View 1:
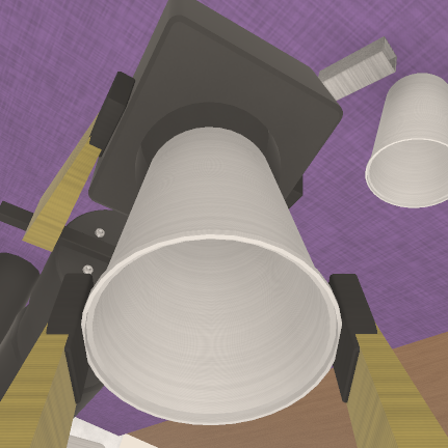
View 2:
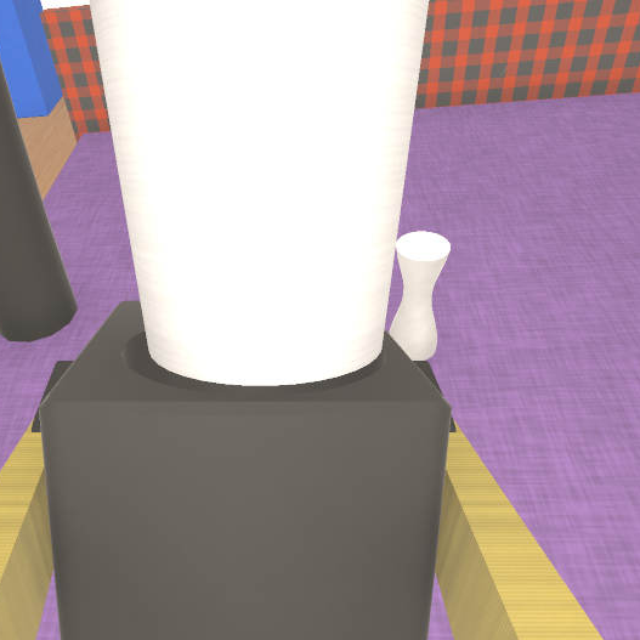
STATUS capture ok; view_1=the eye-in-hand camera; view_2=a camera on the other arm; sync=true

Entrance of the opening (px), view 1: (208, 173)
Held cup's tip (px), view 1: (209, 186)
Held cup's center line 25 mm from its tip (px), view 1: (209, 220)
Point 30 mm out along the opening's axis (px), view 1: (212, 213)
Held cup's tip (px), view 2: (264, 341)
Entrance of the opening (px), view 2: (252, 346)
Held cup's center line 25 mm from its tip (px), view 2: (262, 220)
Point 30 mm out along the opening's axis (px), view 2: (254, 204)
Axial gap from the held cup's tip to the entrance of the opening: 2.4 mm
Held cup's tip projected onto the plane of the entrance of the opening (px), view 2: (264, 351)
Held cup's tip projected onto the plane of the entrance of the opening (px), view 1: (209, 183)

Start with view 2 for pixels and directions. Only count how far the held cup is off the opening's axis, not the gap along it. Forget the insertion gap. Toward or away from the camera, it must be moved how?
Away from the camera

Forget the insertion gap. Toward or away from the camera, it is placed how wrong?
Too much toward the camera

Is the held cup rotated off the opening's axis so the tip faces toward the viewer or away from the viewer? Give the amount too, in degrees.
2 degrees away

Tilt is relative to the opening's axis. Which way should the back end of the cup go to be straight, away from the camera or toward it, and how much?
Away from the camera, 2 degrees.

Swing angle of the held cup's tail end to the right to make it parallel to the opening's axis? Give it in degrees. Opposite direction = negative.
+2

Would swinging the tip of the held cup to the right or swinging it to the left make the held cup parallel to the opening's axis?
Left

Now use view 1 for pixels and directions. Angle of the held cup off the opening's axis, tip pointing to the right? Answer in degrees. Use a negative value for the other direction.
+2

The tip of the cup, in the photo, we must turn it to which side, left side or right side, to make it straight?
left
